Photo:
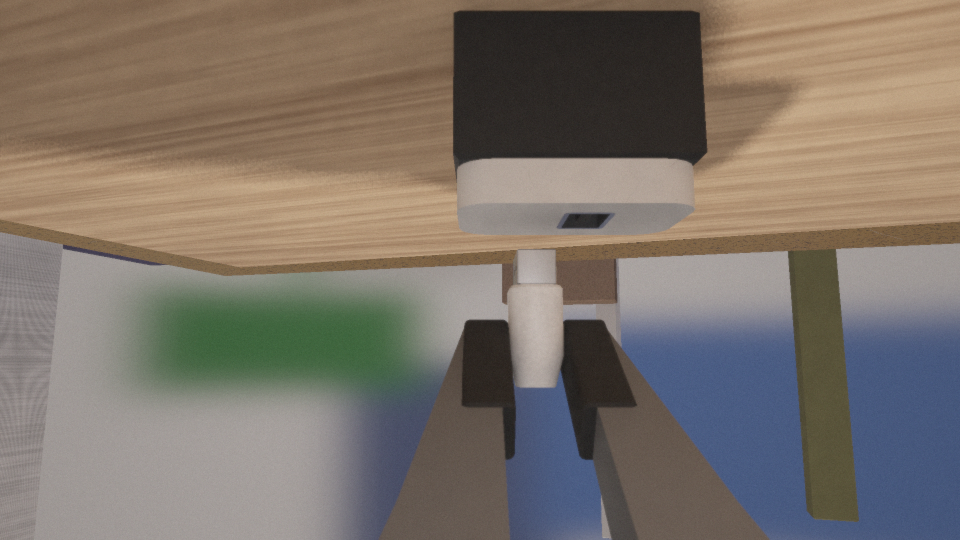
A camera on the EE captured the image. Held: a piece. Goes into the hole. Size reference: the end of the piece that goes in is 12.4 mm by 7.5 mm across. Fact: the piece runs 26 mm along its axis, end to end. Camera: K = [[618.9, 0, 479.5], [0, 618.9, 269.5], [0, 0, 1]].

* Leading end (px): [533, 254]
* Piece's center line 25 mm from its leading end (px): [535, 380]
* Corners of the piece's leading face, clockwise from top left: [516, 248], [556, 248], [548, 259], [513, 259]
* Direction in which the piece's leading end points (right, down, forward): [0.00, -0.99, 0.14]
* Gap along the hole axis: 0.0070 m
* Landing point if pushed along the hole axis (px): [533, 220]

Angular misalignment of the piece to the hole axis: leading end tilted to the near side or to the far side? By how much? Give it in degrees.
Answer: Near side, 0.1 deg

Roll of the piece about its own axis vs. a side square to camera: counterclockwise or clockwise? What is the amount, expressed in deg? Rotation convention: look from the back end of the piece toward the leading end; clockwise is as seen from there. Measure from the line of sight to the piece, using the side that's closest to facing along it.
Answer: Clockwise, 5.0 deg

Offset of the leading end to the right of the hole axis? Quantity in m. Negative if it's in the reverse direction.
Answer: -0.0104

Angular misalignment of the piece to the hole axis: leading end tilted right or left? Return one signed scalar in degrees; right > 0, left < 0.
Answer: 0.0

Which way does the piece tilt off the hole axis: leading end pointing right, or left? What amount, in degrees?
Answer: 0.0 deg

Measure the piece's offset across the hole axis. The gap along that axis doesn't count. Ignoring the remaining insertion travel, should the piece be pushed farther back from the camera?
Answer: Yes.

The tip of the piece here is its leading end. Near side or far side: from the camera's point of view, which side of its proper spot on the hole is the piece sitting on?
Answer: Near side
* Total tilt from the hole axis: 0.1 deg
